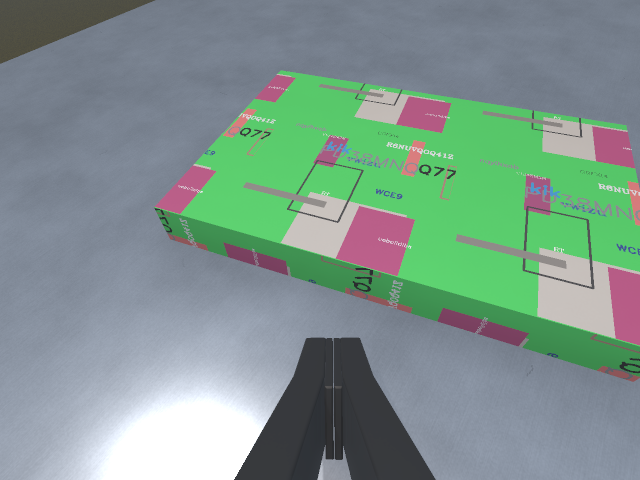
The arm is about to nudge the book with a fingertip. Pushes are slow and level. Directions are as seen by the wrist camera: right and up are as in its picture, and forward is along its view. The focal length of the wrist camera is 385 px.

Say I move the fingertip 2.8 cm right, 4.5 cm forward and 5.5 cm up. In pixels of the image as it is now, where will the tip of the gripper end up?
(389, 221)

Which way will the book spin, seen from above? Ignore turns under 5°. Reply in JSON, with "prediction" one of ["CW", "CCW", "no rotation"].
{"prediction": "no rotation"}
